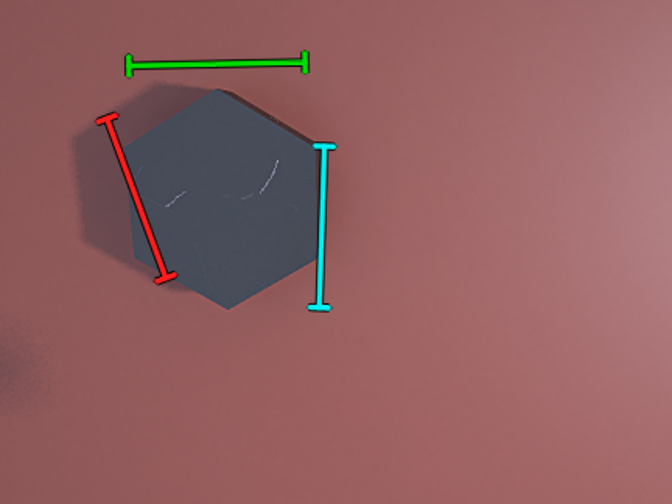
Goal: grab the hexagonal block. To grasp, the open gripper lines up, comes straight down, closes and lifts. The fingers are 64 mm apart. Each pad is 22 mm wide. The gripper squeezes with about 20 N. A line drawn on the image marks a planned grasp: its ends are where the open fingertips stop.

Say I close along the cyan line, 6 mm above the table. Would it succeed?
No.
